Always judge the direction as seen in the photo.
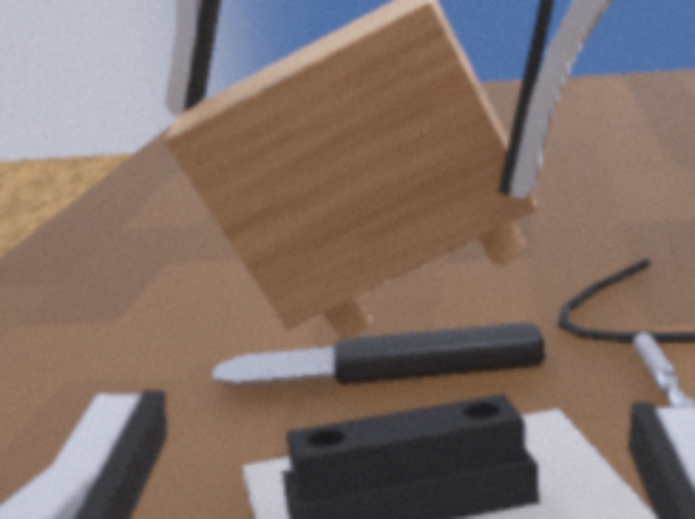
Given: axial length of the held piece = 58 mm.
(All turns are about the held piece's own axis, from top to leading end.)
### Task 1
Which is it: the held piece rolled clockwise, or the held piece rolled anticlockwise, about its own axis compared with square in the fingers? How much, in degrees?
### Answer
19° anticlockwise
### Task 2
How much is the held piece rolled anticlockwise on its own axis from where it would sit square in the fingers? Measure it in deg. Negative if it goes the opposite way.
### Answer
19
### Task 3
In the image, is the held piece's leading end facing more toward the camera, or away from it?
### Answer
away
